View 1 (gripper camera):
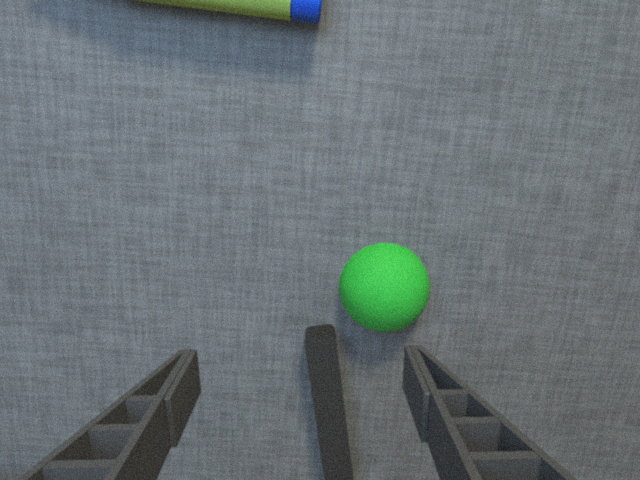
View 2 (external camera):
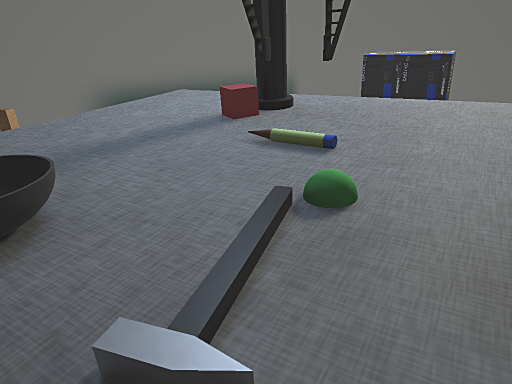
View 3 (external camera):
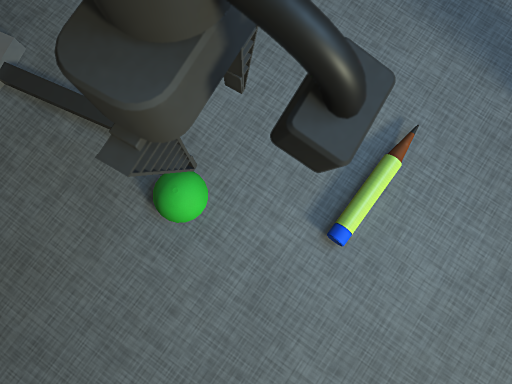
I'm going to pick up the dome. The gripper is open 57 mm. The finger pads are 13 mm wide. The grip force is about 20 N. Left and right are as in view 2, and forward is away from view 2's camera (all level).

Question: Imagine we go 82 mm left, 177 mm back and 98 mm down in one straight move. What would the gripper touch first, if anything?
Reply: Nothing
